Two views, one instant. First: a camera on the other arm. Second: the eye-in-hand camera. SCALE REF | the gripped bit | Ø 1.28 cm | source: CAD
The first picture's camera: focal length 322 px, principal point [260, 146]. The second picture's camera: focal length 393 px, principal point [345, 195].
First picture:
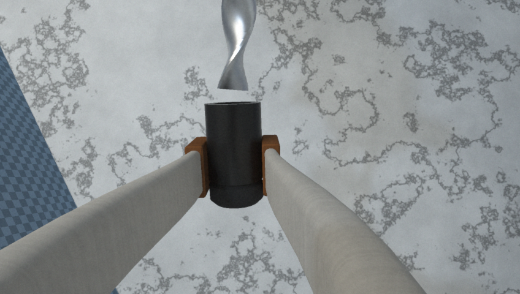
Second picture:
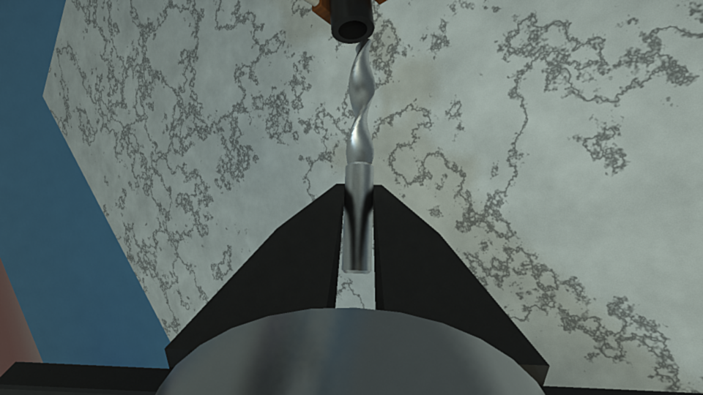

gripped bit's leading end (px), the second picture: [363, 45]
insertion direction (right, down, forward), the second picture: [-0.07, -0.97, 0.24]
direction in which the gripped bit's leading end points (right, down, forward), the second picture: [0.04, -0.98, 0.18]
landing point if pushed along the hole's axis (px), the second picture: [362, 37]
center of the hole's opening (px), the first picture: [232, 102]
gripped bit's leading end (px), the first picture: [233, 89]
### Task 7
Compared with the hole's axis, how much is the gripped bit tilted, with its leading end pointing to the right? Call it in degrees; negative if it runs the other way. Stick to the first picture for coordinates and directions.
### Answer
-6.9
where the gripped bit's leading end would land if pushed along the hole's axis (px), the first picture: [233, 102]
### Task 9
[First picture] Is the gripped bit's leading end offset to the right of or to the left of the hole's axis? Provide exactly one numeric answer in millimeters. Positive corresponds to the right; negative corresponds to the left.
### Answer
0
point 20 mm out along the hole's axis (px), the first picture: [230, 44]
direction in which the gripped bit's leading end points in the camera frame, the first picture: [-0.09, 0.97, 0.21]
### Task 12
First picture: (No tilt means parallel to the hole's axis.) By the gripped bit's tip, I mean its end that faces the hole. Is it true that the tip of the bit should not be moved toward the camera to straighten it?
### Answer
No
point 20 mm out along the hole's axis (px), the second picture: [356, 68]
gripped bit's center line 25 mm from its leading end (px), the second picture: [361, 94]
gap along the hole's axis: 5 mm
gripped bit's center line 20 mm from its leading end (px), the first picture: [237, 34]
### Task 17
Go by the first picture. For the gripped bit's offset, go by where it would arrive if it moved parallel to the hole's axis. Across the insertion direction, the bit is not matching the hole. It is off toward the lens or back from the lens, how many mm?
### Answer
Back from the lens, 7 mm.
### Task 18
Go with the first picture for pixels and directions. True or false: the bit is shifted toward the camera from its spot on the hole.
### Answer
False
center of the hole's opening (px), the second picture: [352, 30]
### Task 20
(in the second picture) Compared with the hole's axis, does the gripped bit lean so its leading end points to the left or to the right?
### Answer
right
